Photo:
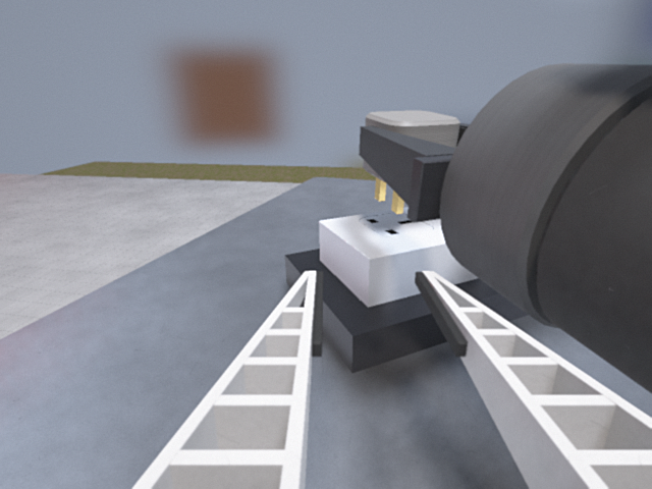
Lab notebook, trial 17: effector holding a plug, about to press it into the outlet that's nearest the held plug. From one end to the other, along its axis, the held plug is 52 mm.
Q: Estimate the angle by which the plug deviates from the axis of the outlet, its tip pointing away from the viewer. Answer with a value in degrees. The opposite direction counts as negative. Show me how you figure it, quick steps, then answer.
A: If it were straight, the plug would be seen about 74° from end-on
It's seen about 70° from end-on
Its back end leans 74 - 70 = 4° toward the viewer, so its tip points away from the viewer
Answer: 4
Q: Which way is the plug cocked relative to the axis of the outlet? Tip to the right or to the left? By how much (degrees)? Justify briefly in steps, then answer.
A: Tip at (401, 204)
50 mm back along its center line: (411, 118)
If it were straight, that would be at (407, 117)
The difference has a component of 3.9 px to the right
At about 1.84 px/mm, that's 3.9 / 1.84 = 2.1 mm
Its back end leans asin(2.1 / 50) = 2° that way, so its tip points to the left
Answer: left, 2°
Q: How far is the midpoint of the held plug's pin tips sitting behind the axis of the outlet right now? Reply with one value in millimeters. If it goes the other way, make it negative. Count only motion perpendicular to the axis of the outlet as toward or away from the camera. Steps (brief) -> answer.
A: Tip at (401, 204), outlet at (395, 224)
Gap along the axis ≈ 11.4 mm
Pushed straight in, it lands at (400, 221)
Its miss has a component of 2.3 px away from the viewer
Scale that way ≈ 0.53 px/mm
Offset = 2.3 / 0.53 = 4.3 mm
Answer: 4.3
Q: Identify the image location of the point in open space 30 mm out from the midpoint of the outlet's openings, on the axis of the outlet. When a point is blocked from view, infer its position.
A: (397, 175)
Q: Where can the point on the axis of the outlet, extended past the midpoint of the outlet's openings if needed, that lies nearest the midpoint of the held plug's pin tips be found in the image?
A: (396, 206)
